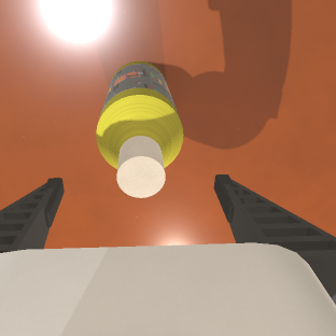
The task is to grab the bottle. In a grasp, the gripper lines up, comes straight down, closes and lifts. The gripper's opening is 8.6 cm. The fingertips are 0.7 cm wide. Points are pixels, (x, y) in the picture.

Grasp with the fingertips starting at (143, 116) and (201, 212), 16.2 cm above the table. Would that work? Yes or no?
No
